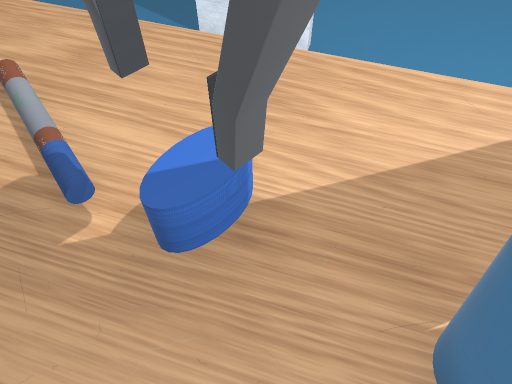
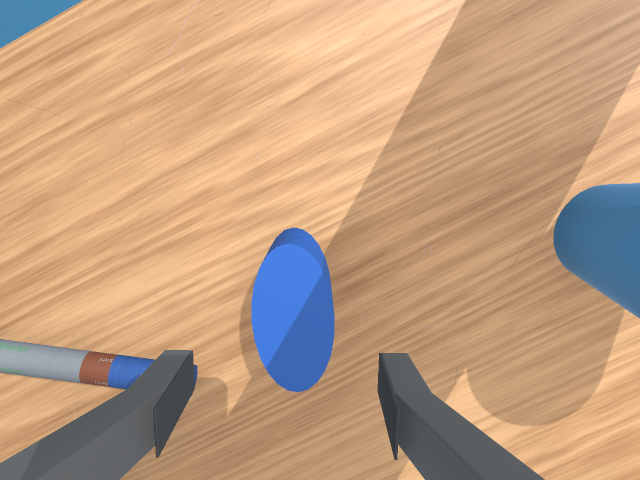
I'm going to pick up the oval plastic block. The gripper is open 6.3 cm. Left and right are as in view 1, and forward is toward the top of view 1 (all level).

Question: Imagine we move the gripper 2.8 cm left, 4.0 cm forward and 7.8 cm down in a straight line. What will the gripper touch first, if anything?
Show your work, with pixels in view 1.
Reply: Path of the gripper's tip: (179, 105) to (162, 159)
Height above the table: 7.8 cm to 0.0 cm
After 4.4 cm, a finger hits the oval plastic block at (197, 179).
Answer: The oval plastic block
